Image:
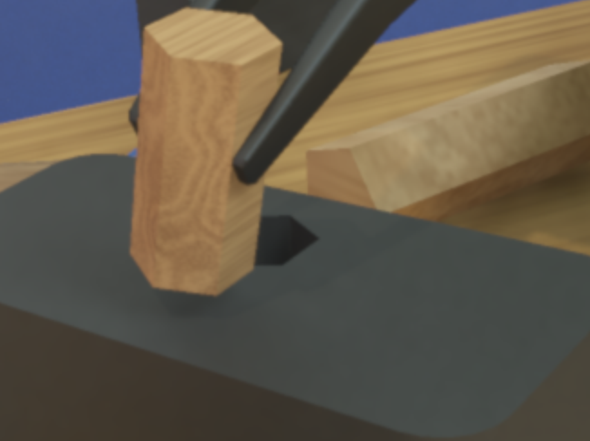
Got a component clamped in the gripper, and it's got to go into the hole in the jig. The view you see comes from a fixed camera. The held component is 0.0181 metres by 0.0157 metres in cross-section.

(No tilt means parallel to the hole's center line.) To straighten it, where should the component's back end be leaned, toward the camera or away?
It should be leaned away from the camera.
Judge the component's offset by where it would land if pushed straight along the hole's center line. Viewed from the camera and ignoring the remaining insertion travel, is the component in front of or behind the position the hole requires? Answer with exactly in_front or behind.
in_front
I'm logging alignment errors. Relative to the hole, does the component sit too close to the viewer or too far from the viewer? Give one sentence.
It sits too close to the viewer.
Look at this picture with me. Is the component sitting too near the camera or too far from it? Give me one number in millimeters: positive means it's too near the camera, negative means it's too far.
+19.3 mm
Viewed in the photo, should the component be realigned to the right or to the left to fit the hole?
Right
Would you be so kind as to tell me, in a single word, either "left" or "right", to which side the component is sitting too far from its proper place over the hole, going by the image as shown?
left
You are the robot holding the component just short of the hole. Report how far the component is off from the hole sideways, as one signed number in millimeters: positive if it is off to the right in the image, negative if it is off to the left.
-9.8 mm
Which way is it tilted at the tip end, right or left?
left
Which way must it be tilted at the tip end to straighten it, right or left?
right
